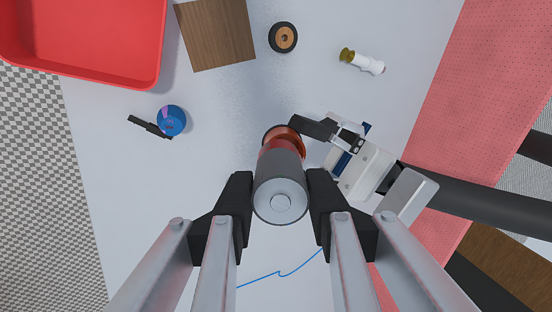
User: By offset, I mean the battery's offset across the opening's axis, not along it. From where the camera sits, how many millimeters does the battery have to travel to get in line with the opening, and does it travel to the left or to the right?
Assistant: 5 mm, to the right

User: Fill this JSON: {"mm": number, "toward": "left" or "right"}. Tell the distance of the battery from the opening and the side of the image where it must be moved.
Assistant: {"mm": 5, "toward": "right"}

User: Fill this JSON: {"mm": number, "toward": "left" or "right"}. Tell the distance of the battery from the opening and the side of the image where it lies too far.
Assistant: {"mm": 5, "toward": "left"}

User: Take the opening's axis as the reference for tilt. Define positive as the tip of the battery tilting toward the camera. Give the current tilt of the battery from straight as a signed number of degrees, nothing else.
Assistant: 2.6

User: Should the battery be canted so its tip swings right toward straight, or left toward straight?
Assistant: Left

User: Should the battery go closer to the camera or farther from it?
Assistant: Farther

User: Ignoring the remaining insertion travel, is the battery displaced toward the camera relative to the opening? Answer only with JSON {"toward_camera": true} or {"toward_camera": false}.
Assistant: {"toward_camera": true}

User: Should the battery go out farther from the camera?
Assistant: Yes
